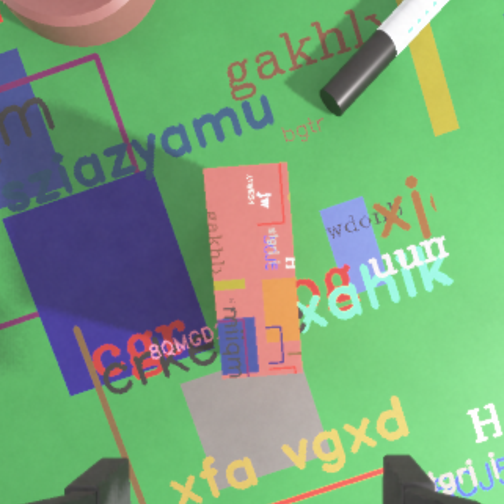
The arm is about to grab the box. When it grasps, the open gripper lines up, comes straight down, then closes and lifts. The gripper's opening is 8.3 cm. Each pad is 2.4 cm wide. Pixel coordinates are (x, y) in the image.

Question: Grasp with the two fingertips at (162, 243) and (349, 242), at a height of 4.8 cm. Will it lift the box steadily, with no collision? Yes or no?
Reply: Yes
